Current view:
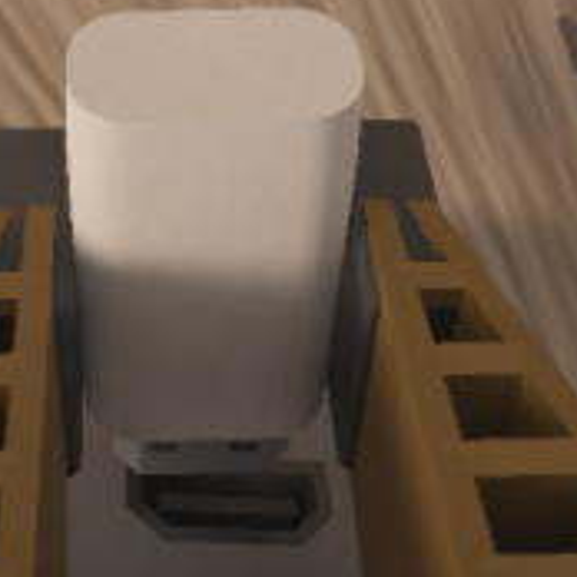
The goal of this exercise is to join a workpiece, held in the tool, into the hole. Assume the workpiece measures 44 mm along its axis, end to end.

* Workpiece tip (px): [200, 447]
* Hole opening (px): [229, 499]
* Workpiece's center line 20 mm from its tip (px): [205, 299]
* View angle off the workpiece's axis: 28°
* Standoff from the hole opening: 4 mm

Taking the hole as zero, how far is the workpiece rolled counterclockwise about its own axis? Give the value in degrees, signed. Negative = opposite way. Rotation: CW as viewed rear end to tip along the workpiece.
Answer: 0

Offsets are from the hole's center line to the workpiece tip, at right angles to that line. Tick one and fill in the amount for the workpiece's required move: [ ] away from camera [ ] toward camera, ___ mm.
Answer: Toward camera, 1 mm

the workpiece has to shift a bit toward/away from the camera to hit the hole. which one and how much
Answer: toward, 1 mm

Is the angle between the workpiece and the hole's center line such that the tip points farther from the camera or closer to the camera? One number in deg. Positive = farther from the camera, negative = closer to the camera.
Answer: 6

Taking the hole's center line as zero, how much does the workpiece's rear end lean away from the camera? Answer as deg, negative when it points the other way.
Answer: -6

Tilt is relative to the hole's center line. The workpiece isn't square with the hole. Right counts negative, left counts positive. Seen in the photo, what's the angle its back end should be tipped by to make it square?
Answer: -6°

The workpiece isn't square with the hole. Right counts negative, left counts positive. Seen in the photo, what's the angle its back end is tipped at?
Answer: 6°
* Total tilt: 8°
